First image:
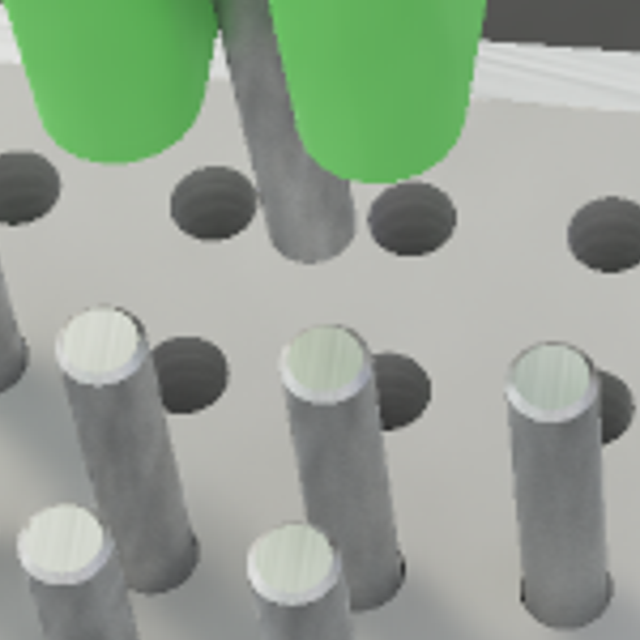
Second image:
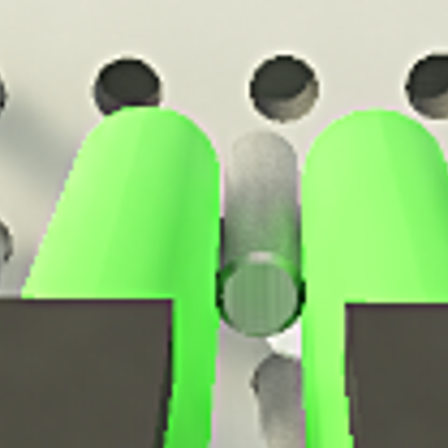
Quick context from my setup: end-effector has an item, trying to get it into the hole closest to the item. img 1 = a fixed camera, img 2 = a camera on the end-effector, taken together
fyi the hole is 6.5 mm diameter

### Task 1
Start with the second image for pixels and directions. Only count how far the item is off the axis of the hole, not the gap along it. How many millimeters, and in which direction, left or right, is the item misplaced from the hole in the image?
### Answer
2.9 mm, left
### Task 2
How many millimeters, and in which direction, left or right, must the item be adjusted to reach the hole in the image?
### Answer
2.9 mm, right
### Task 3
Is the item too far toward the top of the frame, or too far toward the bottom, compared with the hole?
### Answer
Too far toward the bottom
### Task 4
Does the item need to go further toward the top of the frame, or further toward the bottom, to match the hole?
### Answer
Further toward the top
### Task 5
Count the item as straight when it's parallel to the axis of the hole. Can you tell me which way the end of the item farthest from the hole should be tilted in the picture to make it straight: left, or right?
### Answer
Right
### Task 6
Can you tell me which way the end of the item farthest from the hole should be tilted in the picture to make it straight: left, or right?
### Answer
Right
